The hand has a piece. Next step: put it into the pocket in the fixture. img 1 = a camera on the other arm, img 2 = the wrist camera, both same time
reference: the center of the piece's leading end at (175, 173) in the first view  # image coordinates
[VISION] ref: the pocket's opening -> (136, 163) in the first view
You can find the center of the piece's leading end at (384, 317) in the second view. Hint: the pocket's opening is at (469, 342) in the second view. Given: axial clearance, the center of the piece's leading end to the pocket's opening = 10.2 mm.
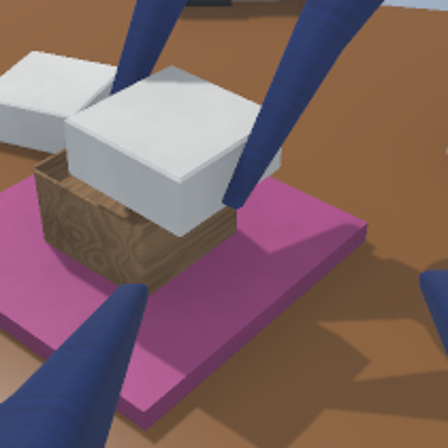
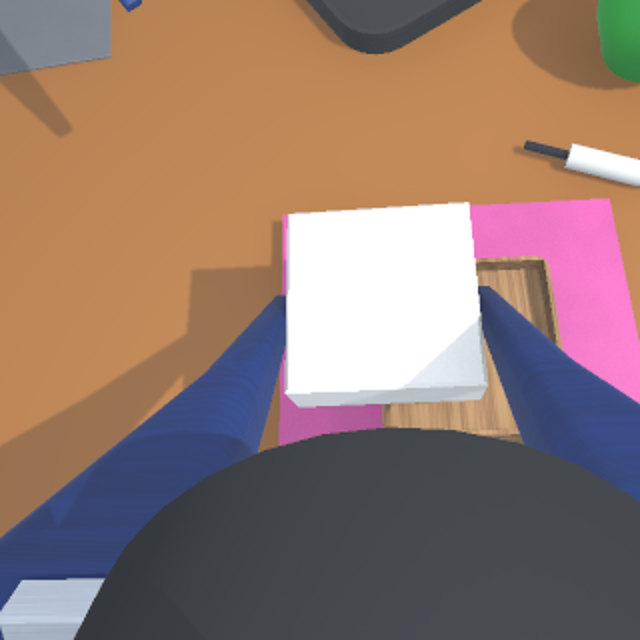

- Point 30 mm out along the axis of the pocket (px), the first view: (131, 91)
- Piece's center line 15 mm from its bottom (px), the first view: (175, 136)
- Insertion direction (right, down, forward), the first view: [-0.01, 0.79, 0.62]
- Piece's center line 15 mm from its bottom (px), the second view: (382, 301)
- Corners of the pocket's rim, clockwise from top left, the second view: (379, 267), (543, 259), (570, 427), (387, 433)
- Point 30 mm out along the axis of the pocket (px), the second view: (482, 312)
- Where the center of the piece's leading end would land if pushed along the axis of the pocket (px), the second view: (384, 327)
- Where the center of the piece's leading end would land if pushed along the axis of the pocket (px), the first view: (176, 197)

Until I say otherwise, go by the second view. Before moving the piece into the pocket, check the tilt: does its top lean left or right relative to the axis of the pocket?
Left

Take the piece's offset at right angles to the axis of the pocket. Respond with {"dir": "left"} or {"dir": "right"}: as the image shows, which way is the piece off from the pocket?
{"dir": "left"}

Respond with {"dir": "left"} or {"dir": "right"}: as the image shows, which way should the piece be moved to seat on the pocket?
{"dir": "right"}
